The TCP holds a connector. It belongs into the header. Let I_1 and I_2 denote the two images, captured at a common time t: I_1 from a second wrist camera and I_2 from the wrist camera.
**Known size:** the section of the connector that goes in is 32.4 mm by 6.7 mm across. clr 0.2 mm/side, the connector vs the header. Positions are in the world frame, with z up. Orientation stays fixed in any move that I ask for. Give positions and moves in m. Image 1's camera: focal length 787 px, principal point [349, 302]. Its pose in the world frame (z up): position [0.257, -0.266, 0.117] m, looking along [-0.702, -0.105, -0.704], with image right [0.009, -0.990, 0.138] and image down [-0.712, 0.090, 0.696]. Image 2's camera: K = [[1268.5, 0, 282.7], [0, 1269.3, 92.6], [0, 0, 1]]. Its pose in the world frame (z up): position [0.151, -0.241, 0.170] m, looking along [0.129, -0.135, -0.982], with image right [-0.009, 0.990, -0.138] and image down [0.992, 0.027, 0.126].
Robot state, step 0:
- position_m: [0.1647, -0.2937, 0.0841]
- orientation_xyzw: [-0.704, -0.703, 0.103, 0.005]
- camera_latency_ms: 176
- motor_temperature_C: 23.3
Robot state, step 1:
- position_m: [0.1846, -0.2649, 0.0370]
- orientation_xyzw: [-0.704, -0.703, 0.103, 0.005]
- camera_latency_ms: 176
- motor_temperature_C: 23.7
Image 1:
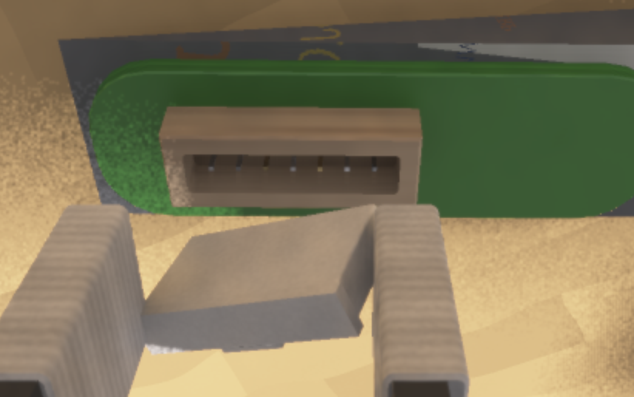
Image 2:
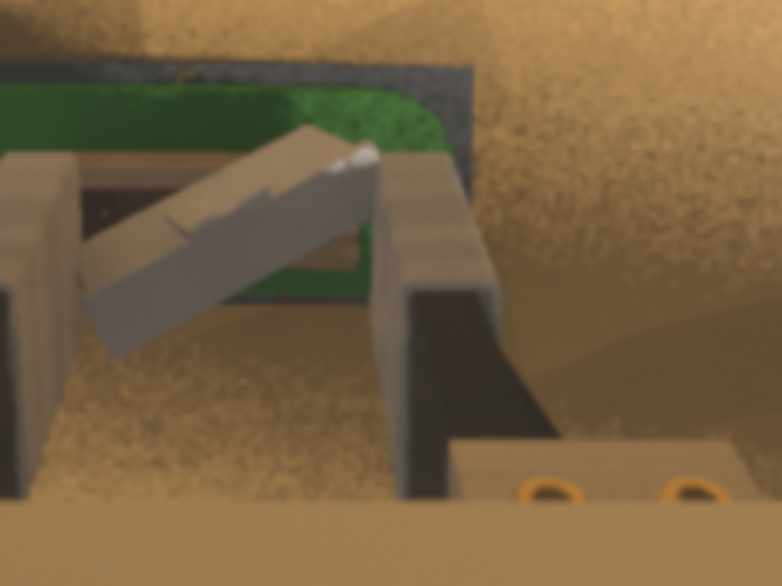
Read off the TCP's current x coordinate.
0.1846 m
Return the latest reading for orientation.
[-0.704, -0.703, 0.103, 0.005]
